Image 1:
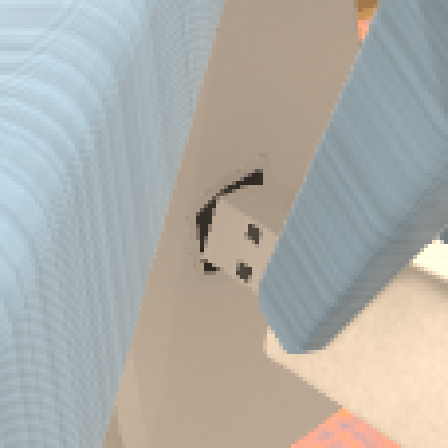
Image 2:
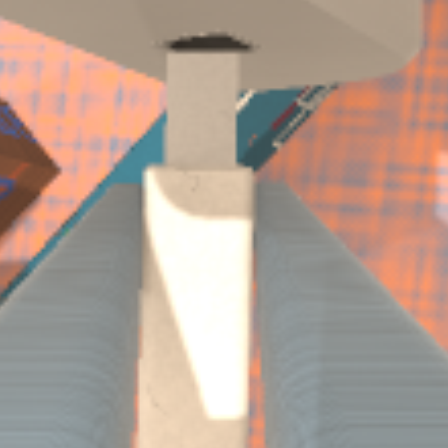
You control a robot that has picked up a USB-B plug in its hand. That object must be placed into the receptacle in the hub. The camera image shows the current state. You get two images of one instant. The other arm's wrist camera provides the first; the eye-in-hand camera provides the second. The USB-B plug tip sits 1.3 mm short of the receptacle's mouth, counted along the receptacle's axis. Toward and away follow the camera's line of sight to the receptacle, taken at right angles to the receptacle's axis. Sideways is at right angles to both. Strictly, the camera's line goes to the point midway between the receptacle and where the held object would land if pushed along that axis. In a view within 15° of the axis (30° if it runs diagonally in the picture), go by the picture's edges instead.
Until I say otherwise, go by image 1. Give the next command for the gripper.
Tilt the USB-B plug's tail end 3 deg toward the top of the picture, pivoting on its tip. Twist it 25 deg counterclockwise, as seen from its tail end. Move the USB-B plug 0.5 mm to the far side. Then guide it straight in.
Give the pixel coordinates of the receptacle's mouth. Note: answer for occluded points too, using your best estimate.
(233, 226)
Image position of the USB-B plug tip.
(240, 226)
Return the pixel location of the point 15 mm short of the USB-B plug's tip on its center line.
(349, 295)
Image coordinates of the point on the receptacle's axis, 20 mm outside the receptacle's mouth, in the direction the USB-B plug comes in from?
(388, 307)
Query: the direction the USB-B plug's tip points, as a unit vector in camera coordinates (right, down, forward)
[-0.66, -0.37, 0.65]
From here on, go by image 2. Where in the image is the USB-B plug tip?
(203, 56)
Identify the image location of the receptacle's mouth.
(206, 45)
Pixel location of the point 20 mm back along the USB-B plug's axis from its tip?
(197, 247)
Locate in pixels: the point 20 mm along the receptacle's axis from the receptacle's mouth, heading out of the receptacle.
(207, 234)
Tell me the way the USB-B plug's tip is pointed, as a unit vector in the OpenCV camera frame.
[0.03, -1.00, -0.05]
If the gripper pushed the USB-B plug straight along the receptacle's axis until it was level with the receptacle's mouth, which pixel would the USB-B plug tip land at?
(203, 44)
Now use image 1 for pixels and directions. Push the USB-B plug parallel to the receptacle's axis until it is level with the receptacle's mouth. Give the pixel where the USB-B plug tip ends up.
(231, 221)
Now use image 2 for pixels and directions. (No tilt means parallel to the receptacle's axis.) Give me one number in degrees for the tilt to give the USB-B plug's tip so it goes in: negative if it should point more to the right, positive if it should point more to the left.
+2°
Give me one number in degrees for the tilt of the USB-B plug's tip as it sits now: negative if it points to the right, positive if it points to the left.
-2°
